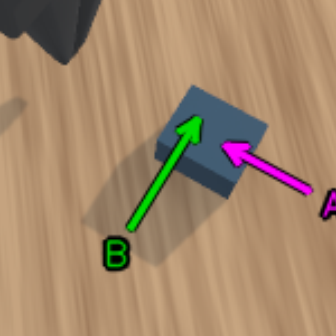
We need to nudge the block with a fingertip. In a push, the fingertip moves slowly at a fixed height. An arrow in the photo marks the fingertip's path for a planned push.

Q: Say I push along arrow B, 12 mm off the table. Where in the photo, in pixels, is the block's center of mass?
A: (209, 142)

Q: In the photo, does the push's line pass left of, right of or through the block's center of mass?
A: Left of it

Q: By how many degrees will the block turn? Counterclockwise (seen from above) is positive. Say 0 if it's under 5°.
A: -49
